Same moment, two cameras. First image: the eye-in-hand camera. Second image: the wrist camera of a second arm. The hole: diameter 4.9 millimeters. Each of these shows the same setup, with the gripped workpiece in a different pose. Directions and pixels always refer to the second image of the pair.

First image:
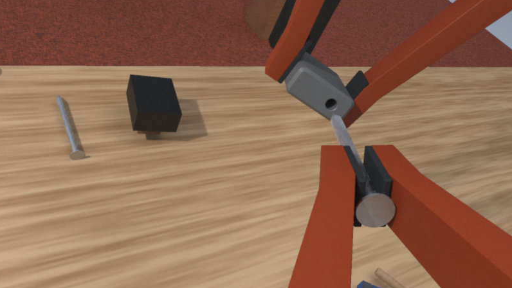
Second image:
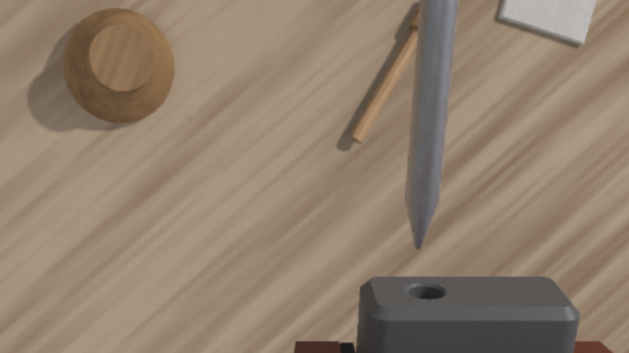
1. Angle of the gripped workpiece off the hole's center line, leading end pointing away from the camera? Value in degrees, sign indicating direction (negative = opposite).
0
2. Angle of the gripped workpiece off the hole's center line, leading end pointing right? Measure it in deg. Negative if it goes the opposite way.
0
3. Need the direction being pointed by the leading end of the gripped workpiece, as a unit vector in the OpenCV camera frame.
[0.00, 0.90, 0.44]

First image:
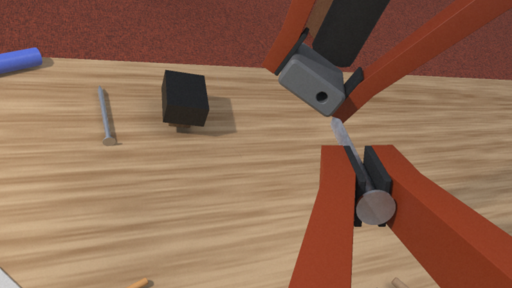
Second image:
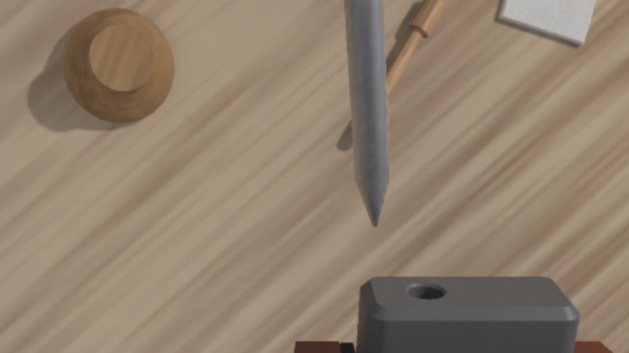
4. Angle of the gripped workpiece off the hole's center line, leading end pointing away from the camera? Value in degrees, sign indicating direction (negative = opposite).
+7
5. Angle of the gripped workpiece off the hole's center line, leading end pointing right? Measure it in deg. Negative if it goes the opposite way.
+6
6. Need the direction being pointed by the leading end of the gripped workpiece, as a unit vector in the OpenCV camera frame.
[0.12, 0.84, 0.53]
